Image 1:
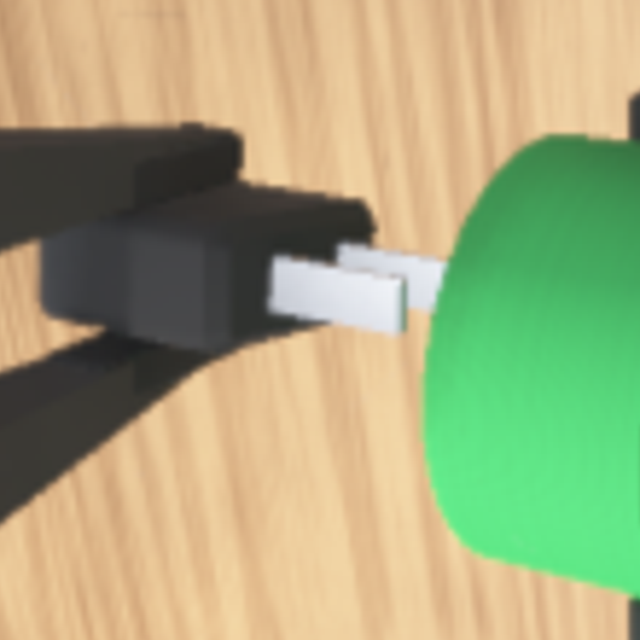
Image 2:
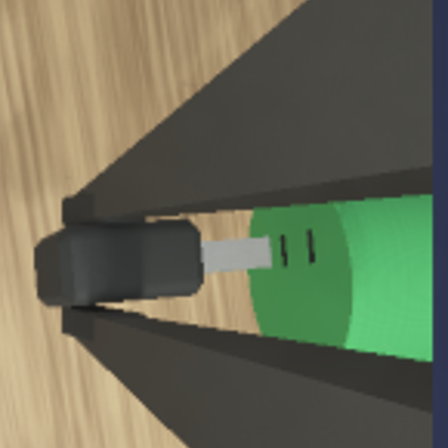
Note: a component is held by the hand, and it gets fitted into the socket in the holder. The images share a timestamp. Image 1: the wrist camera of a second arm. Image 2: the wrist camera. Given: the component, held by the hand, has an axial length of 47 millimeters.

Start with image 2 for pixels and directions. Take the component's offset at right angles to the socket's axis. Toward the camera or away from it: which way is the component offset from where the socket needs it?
Toward

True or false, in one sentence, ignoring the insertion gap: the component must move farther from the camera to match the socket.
True, it must move farther from the camera.

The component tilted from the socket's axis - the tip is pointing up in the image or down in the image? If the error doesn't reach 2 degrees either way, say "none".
none

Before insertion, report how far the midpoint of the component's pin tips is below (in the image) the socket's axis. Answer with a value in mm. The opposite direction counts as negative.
0

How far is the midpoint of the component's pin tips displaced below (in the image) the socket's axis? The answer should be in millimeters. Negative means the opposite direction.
0
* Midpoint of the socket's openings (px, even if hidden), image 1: [529, 305]
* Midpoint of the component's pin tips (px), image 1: [436, 298]
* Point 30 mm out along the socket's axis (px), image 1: [313, 266]
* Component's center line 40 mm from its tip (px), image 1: [166, 249]
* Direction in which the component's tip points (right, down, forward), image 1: [0.90, 0.17, -0.41]
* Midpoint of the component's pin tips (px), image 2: [257, 253]
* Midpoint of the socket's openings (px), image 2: [296, 248]
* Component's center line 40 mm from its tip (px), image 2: [79, 268]
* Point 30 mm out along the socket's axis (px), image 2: [170, 258]
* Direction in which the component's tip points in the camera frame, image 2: [0.97, -0.07, 0.23]
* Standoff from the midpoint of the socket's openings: 11 mm
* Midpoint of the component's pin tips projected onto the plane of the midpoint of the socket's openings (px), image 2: [302, 250]
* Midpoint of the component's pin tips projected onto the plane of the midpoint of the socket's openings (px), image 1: [519, 313]

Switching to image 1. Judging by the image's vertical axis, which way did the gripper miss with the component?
Down

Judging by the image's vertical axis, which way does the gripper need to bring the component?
Up
